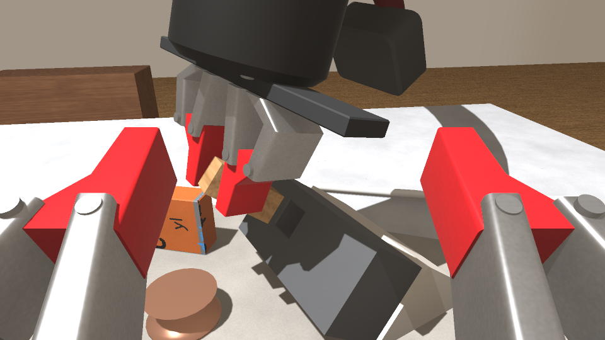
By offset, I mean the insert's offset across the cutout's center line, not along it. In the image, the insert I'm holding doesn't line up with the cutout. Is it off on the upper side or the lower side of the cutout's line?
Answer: upper

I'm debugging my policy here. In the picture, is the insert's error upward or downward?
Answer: Upward

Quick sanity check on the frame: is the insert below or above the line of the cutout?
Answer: Above

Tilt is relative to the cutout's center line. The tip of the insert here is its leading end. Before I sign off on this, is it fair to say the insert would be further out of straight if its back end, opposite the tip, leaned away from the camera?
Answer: Yes

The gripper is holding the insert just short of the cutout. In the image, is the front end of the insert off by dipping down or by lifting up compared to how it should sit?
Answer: down

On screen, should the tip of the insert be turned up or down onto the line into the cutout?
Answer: up
